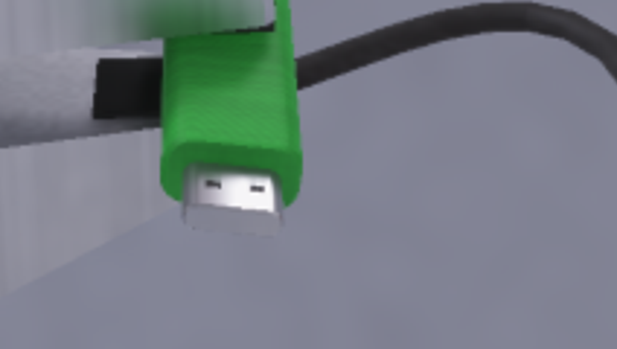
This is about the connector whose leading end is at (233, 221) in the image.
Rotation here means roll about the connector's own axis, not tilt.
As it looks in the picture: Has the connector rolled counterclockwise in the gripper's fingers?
No

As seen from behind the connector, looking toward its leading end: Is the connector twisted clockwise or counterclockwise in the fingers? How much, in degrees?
9° counterclockwise

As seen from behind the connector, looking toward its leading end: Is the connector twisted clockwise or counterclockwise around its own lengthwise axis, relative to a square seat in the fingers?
Counterclockwise
